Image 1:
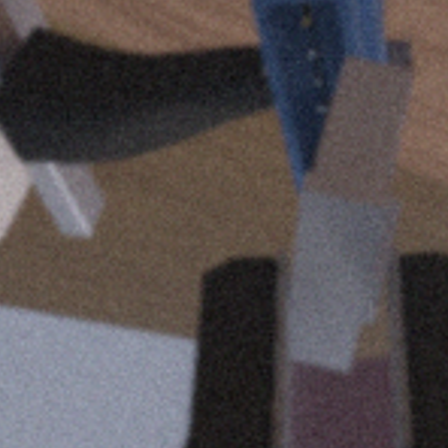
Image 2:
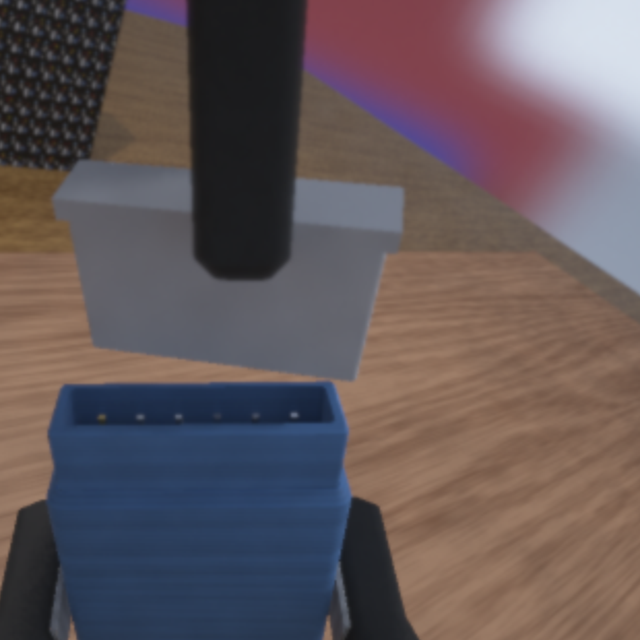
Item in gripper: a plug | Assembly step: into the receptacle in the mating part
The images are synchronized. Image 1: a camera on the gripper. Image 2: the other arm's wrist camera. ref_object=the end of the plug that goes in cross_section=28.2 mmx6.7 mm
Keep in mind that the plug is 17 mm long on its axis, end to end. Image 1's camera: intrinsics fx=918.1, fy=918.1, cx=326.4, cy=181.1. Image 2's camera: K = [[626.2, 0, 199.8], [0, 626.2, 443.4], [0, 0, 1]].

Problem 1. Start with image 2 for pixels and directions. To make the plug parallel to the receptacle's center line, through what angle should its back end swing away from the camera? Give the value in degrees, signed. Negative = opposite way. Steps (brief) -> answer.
If it were straight, the plug would be seen about 60° from end-on
It's seen about 49° from end-on
Its back end leans 60 - 49 = 11° toward the camera, so its leading end points away from the camera
=> 11
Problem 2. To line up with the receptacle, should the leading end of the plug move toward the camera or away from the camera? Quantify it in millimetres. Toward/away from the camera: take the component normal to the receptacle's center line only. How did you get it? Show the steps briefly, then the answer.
Image 2: leading end at (225, 345), receptacle at (197, 404)
Image 1: leading end at (363, 155), receptacle at (320, 106)
Let g be the gap along the axis, d the offset away from image 2's camera, and s the offset to the right in image 2
s ≈ 2.9 mm
In image 2 it looks 6.4 mm out along the axis: 0.82 g + 0.58 d - 0.02 s = 6.4
In image 1 it looks 4.8 mm across the axis (right is positive): 0.99 d + 0.13 s = 4.8
Solving: g = 4.7 mm, d = 4.5 mm
=> 4.5 mm toward
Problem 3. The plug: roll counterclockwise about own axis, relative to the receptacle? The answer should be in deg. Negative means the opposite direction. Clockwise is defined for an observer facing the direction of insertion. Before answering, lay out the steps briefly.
Across its leading end, its midline runs from (100, 329) to (357, 362)
Matched to the receptacle, that would run from (95, 348) to (355, 342)
So it's rolled about 13° clockwise
=> -13
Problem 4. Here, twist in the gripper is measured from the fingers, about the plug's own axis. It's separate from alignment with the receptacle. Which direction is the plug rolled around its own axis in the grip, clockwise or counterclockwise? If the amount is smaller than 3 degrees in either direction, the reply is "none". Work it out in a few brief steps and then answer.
Across its leading end, its midline runs from (100, 329) to (357, 362)
Square in the fingers, that would run from (97, 338) to (357, 352)
So it's rolled about 6° clockwise
=> Clockwise
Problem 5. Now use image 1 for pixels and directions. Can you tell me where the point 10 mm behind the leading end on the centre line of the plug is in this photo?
(344, 230)
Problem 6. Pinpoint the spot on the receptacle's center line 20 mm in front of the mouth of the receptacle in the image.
(315, 261)
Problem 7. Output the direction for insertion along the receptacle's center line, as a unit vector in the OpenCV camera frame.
[0.02, -0.77, 0.64]
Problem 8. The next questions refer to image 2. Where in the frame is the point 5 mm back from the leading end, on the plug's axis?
(225, 308)
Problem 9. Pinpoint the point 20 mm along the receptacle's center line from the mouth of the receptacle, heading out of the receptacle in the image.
(196, 217)
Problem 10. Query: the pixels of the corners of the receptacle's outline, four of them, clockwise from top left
(70, 388), (325, 385), (336, 423), (59, 425)
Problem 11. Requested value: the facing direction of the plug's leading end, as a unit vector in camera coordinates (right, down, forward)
[0.02, 0.64, 0.77]
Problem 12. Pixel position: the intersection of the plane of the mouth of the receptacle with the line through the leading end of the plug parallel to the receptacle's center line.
(224, 382)
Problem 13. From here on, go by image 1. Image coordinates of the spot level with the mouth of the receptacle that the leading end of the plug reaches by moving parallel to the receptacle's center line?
(363, 122)
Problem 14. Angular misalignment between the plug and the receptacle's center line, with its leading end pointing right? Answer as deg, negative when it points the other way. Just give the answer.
11
